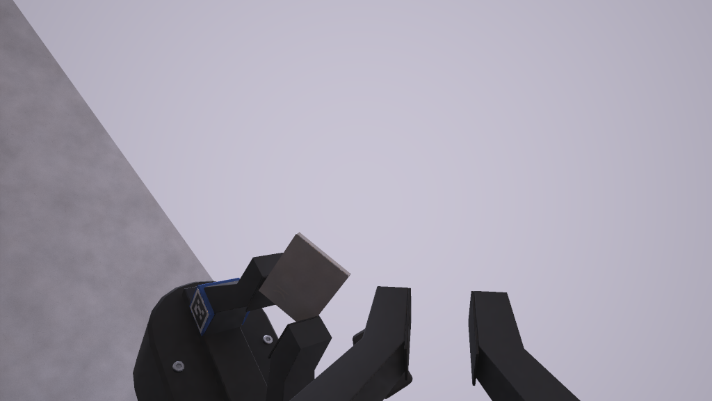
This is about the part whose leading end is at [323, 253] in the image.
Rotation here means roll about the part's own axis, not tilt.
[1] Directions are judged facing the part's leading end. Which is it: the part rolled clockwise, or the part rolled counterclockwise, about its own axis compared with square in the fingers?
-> Counterclockwise
